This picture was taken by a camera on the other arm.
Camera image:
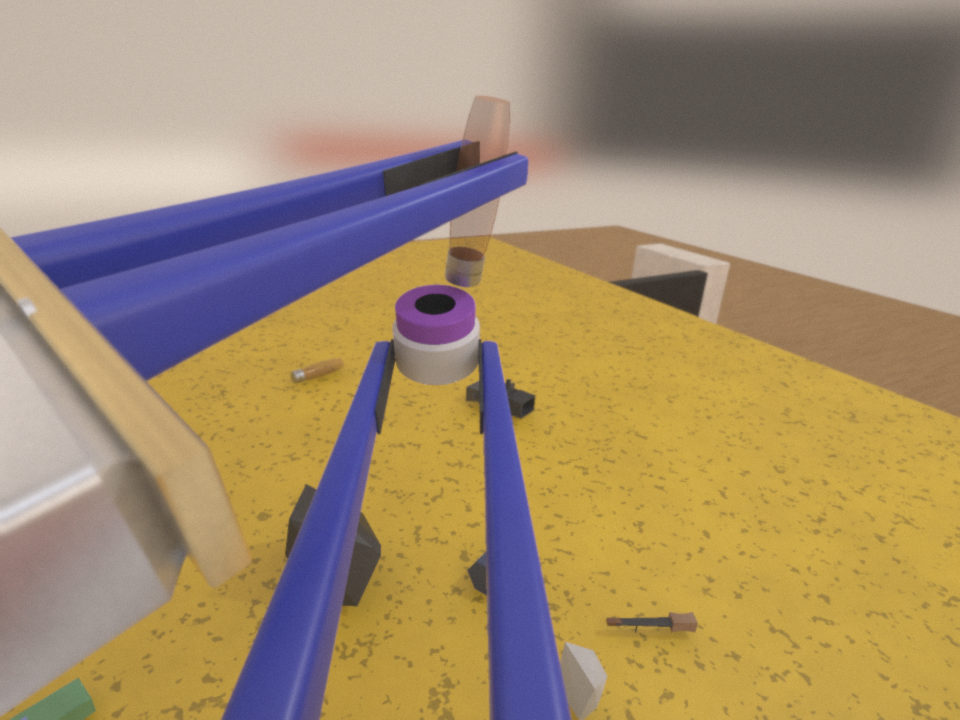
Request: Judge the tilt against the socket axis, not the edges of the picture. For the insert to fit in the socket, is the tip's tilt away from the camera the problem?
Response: No
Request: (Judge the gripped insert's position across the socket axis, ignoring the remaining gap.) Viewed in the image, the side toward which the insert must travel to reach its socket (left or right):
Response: Left
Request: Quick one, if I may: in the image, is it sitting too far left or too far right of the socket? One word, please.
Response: right
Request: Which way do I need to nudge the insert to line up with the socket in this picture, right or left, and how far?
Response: Left, 9.3 mm
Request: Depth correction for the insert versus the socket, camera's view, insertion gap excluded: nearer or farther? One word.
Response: nearer
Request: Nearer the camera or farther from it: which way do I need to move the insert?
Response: Nearer the camera.
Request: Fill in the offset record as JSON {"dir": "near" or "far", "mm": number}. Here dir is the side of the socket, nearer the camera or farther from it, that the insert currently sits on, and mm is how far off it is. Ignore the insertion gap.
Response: {"dir": "far", "mm": 8.8}
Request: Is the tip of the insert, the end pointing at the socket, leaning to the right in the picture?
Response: No
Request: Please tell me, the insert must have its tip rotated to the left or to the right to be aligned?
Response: To the right.
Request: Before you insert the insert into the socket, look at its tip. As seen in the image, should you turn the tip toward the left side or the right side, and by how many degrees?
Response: The right side, 10 degrees
